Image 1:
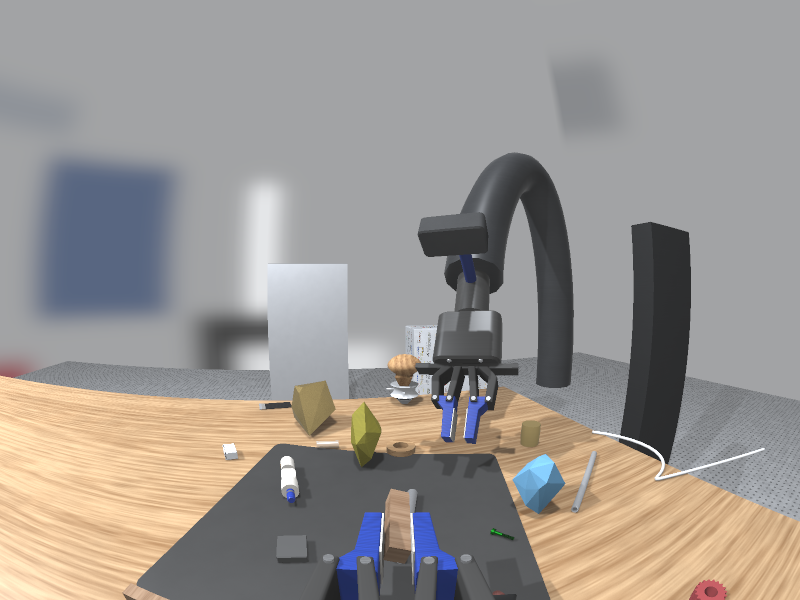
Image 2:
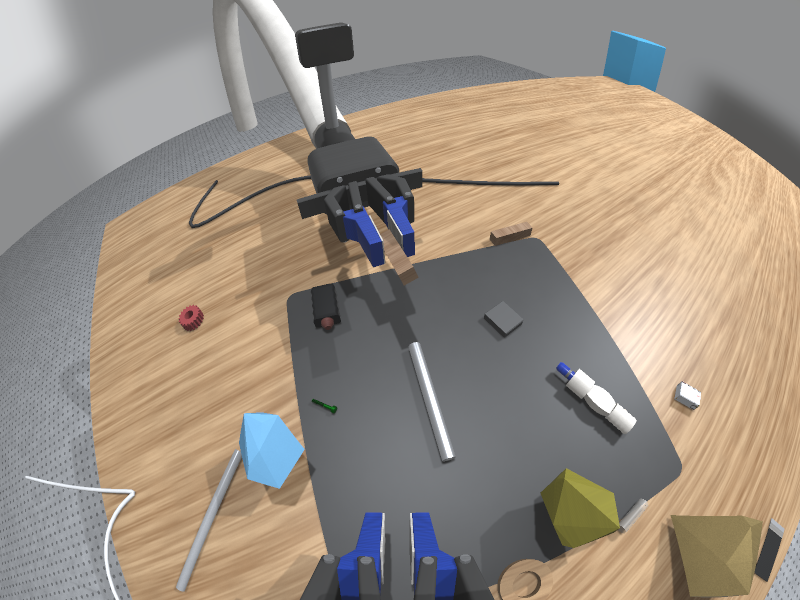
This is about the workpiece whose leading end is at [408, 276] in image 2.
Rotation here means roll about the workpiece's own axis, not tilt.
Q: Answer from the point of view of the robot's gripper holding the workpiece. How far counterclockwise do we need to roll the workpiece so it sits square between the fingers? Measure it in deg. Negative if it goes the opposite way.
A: 16.7
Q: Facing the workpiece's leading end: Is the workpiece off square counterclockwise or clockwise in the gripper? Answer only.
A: Counterclockwise
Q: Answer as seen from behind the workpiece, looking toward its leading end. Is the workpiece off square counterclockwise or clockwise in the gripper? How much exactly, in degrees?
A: Clockwise, 16.7 degrees
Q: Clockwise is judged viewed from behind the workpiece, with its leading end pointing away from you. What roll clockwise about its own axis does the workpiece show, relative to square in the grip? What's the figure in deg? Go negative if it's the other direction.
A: 16.7
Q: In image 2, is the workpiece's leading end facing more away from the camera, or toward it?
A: Toward
